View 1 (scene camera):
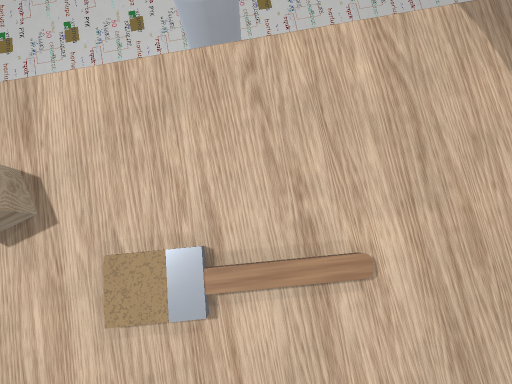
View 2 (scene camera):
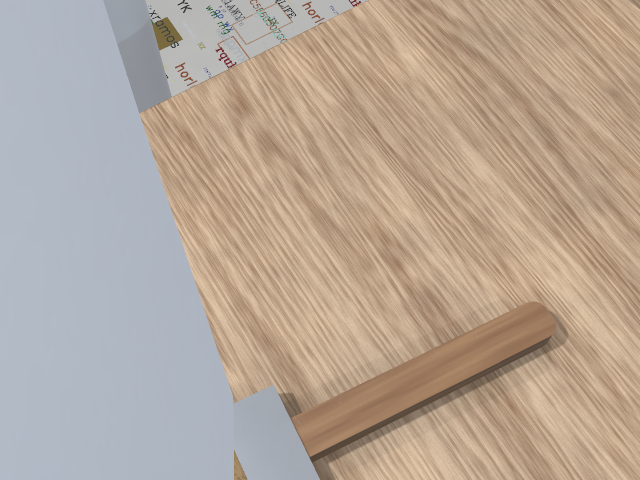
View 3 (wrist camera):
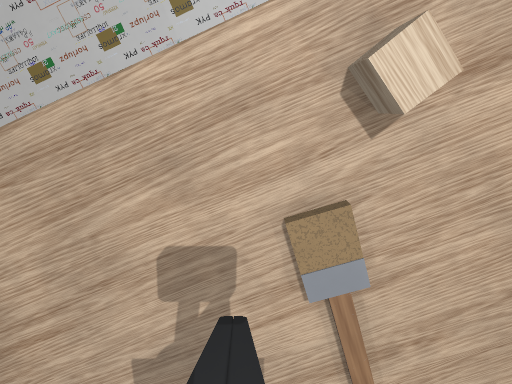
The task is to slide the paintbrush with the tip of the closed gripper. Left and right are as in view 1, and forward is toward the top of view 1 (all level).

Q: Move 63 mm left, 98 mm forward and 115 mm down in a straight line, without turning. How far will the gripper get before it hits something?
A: About 139 mm
